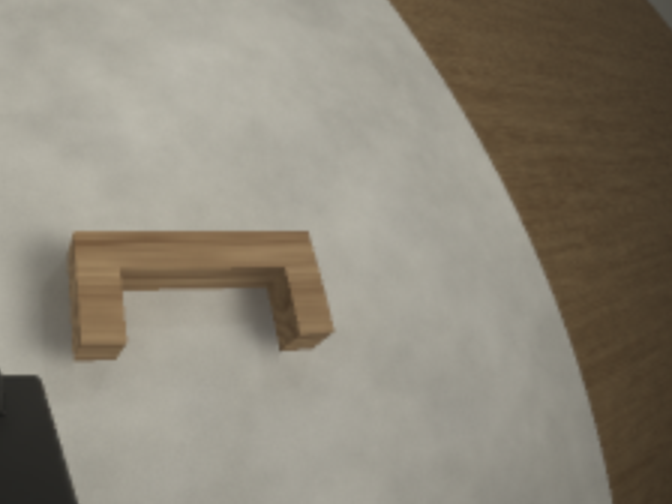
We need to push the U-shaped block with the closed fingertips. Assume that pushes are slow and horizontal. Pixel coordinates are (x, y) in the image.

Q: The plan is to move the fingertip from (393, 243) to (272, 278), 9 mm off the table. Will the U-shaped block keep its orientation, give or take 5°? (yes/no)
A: yes
